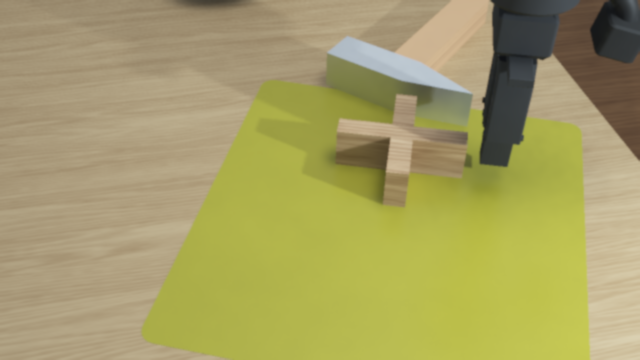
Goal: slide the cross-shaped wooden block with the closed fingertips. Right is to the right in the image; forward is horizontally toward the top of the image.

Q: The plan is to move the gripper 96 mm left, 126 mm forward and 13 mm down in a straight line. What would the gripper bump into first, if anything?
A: The cross-shaped wooden block
